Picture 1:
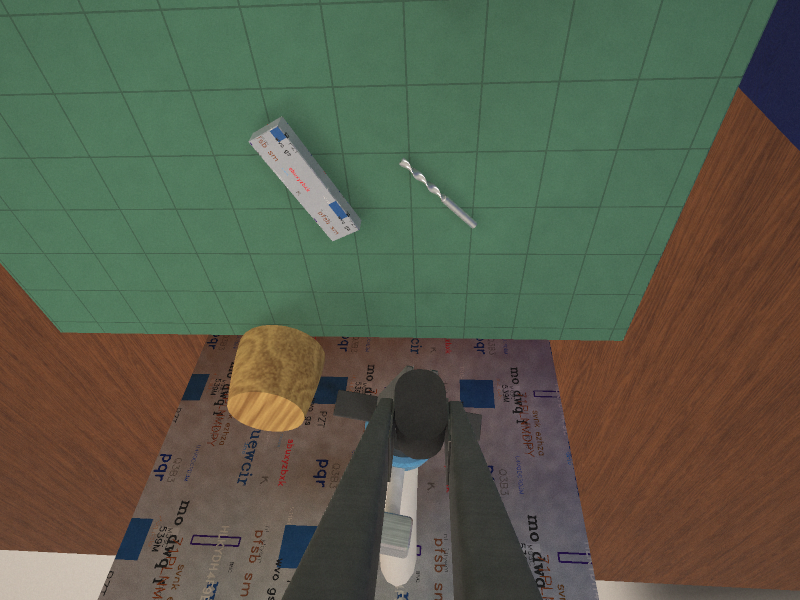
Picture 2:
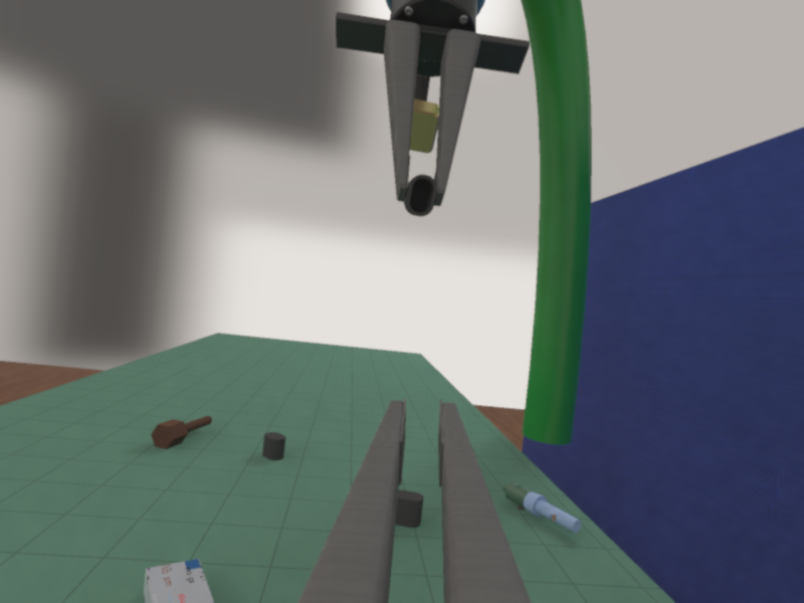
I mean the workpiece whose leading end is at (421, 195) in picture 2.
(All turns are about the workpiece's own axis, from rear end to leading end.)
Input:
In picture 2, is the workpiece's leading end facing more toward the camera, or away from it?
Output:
Toward
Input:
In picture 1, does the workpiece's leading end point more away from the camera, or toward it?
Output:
Away
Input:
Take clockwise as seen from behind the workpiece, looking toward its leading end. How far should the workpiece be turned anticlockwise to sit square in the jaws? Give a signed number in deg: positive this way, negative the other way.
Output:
-4
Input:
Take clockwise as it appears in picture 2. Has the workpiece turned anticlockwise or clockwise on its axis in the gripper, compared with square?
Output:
Clockwise
